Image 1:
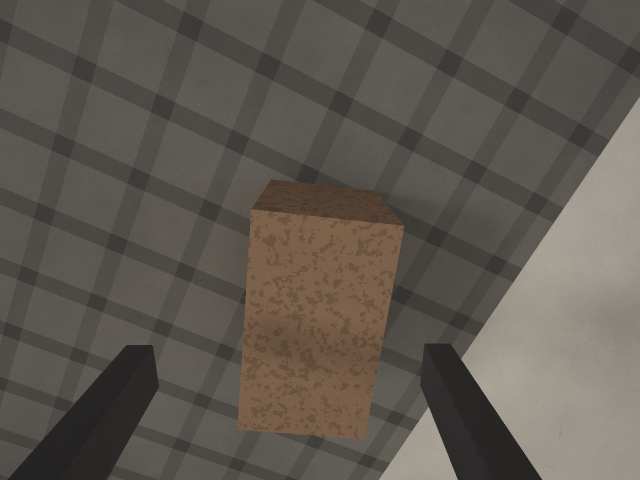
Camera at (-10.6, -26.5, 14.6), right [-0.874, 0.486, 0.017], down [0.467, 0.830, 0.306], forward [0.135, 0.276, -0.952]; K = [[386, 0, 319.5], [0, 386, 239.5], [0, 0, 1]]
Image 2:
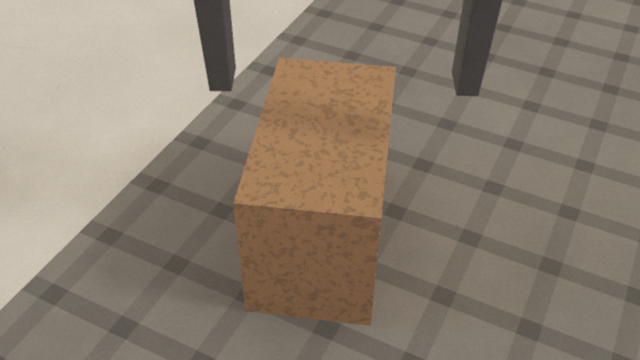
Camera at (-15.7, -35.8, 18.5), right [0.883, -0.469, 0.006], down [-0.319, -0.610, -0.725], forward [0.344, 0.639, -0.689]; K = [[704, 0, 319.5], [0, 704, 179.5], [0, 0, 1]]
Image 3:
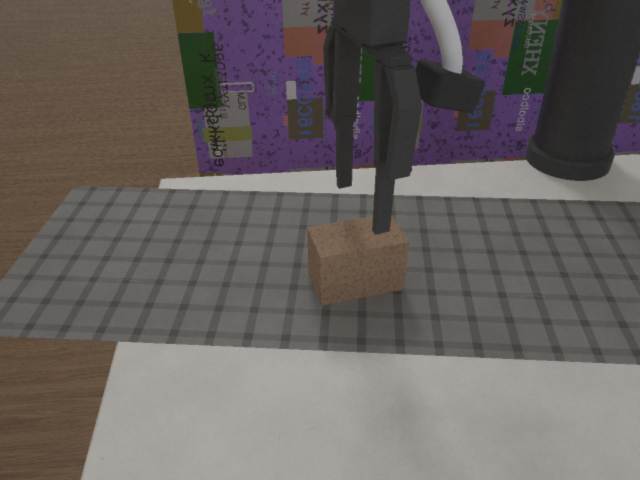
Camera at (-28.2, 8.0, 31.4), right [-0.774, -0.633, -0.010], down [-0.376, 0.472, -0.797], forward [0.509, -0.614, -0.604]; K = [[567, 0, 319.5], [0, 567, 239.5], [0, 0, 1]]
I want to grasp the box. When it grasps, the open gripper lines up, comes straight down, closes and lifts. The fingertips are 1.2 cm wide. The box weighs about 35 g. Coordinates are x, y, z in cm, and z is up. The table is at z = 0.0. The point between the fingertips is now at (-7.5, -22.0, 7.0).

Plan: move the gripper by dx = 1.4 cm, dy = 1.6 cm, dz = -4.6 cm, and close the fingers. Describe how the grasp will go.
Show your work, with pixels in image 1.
Open fingertips: (201, 338) and (372, 337)
Their height above the table: 2.5 cm
Way in: clear.
The fingers overlap it by 2.4 cm from their tips.
Width at the pads: 4.1 cm
Once gripped, the pads press on it about 10° from head-on.
Weight: about 35 g
Center of mass: (313, 298), 1.6 cm horizontally from the middle of where it's gripped
The pads can hold that.
Answer: It's held firmly, and lifts cleanly.

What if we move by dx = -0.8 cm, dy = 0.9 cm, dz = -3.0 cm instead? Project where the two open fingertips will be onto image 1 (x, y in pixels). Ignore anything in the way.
(233, 315) and (432, 315)

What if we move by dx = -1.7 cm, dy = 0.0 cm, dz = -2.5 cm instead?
(237, 288) and (451, 288)
